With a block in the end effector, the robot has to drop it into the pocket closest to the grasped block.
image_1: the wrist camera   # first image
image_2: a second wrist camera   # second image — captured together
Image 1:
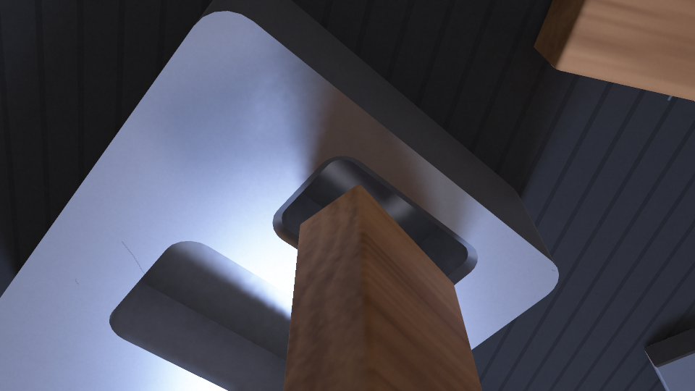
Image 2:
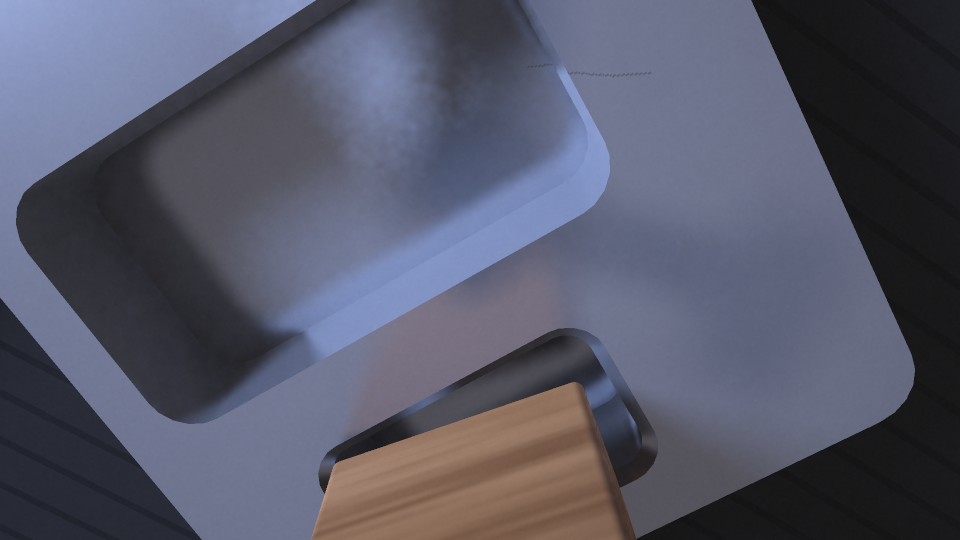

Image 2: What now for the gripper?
Twist the block 10° counterclockwise, as seen from its rear end. Then push it straight in.

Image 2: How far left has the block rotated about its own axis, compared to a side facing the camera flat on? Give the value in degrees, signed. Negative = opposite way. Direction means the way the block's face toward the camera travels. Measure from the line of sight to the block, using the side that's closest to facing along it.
20
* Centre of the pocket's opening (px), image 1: (377, 242)
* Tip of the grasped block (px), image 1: (379, 257)
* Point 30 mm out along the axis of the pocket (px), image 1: (388, 335)
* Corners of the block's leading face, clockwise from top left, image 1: (297, 226), (359, 182), (456, 286), (397, 320)
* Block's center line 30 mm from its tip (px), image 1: (389, 354)
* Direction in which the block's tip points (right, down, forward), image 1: [-0.01, -0.53, 0.85]
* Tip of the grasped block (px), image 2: (475, 474)
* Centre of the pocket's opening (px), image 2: (487, 463)
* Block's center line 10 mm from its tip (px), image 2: (475, 515)
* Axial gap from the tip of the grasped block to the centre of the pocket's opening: 3 mm
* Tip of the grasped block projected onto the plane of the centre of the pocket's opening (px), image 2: (475, 461)
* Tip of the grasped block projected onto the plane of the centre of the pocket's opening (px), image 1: (378, 248)
